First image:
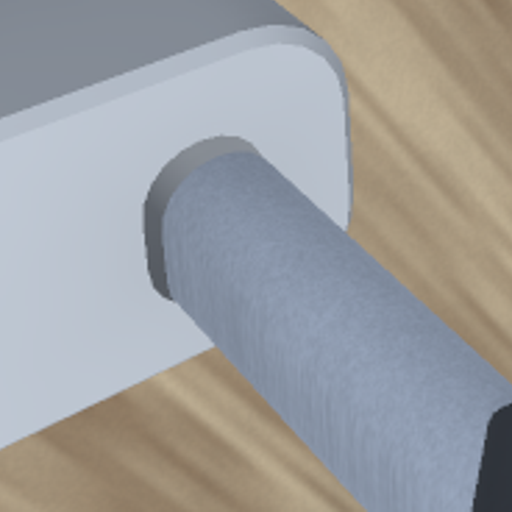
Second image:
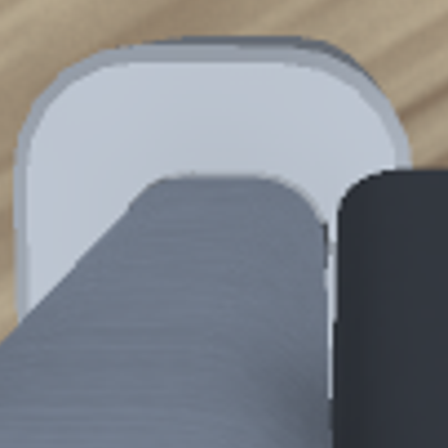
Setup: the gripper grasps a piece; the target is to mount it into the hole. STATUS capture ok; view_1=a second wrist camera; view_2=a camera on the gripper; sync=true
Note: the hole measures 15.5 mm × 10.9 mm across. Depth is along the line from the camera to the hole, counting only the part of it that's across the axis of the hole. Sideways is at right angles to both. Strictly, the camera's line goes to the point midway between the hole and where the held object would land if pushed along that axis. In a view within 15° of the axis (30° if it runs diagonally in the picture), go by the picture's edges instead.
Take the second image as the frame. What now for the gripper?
It's lined up and straight, so push it straight in.
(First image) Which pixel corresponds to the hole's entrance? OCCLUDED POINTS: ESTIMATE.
(207, 220)
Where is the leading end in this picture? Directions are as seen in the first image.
(221, 230)
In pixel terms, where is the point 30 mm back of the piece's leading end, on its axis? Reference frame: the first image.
(427, 437)
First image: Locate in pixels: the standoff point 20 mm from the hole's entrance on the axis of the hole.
(335, 347)
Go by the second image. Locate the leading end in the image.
(222, 248)
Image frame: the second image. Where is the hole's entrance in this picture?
(224, 247)
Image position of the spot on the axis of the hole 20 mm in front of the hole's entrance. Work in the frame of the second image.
(204, 293)
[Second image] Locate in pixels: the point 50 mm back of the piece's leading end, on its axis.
(153, 421)
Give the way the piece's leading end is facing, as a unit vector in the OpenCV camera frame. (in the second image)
[0.01, -0.21, 0.98]
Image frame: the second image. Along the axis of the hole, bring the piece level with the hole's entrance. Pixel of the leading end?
(223, 244)
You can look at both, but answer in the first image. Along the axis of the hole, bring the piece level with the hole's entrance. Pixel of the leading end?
(209, 219)
